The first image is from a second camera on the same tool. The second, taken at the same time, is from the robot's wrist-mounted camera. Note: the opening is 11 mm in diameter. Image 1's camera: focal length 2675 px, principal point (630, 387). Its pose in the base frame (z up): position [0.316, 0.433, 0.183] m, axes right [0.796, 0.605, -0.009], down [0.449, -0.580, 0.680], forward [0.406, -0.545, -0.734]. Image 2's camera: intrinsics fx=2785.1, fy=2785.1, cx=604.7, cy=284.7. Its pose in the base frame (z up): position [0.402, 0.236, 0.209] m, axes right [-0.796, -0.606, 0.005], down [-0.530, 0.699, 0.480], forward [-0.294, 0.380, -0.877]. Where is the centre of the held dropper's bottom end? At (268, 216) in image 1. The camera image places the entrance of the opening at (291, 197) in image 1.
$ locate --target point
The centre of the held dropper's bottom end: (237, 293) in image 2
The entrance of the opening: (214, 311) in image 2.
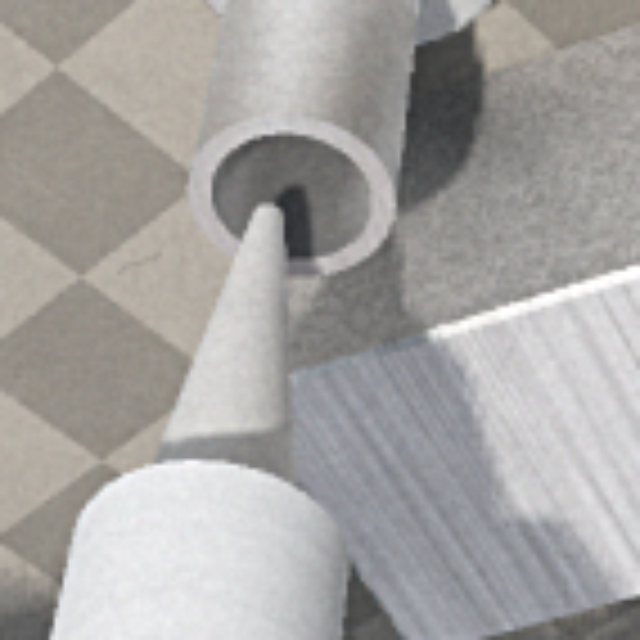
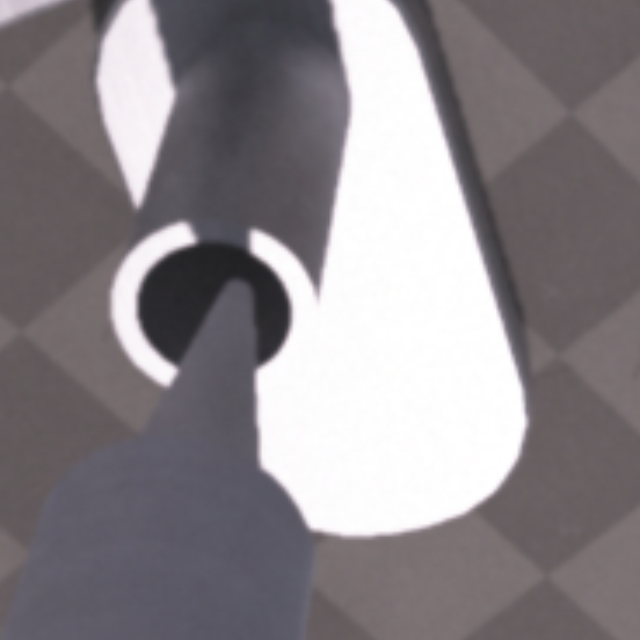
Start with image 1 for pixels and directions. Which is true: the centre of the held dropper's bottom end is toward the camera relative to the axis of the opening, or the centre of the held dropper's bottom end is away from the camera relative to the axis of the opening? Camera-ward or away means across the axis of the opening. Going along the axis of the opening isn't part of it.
Away
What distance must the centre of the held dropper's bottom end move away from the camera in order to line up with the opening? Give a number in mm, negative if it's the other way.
-1.8
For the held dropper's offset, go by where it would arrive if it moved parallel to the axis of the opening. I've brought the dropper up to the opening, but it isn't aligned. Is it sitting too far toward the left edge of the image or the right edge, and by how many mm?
The left edge, 1.4 mm
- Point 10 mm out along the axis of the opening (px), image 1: (276, 294)
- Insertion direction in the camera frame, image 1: [0.01, -0.68, 0.73]
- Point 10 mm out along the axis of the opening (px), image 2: (196, 385)
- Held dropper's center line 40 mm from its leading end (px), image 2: (156, 633)
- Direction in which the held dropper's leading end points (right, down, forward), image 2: [0.00, -0.48, 0.88]
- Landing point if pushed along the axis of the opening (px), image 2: (238, 292)
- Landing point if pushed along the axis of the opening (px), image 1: (268, 214)
